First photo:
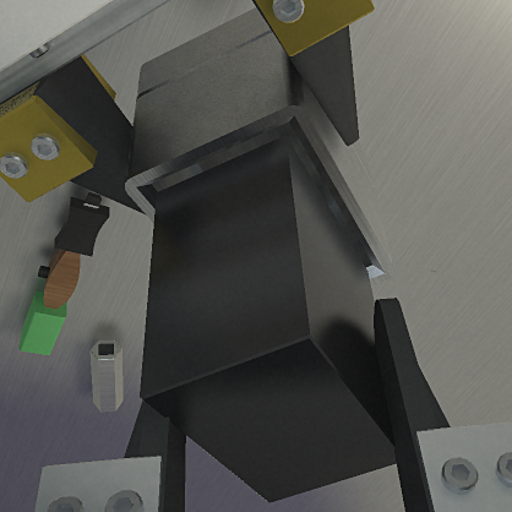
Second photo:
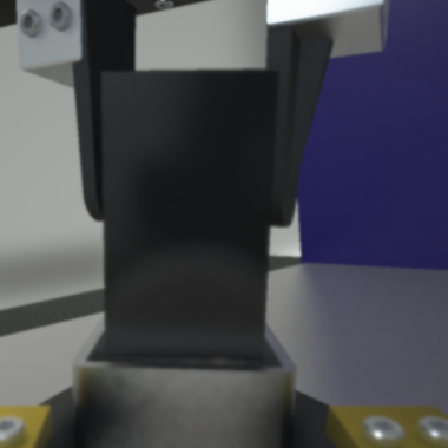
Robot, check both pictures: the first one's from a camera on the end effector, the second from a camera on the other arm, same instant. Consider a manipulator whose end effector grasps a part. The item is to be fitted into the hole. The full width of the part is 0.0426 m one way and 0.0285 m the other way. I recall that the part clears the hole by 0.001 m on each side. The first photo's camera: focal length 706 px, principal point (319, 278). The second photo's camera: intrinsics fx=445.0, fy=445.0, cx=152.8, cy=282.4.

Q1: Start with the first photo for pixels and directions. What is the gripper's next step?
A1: It's lined up and straight, so guide it straight in.
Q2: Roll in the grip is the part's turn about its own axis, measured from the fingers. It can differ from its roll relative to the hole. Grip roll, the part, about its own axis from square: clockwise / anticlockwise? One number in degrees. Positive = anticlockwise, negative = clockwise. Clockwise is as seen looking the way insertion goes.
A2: 24
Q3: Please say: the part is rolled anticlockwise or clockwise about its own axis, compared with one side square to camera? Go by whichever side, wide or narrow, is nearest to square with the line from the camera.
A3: anticlockwise
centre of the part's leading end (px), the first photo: (270, 233)
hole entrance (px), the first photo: (271, 233)
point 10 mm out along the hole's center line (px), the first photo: (273, 267)
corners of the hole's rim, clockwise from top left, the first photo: (150, 190), (289, 127), (374, 271), (256, 316)
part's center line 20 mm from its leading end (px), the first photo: (275, 303)
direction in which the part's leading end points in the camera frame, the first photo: [-0.10, -0.72, 0.68]
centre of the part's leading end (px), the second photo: (183, 325)
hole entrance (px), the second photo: (182, 326)
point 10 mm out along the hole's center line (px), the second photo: (183, 283)
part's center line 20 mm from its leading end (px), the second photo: (185, 237)
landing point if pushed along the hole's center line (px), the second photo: (183, 326)
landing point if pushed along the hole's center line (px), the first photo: (270, 233)
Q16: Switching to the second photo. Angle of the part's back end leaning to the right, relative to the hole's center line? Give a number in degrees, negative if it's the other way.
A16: 0
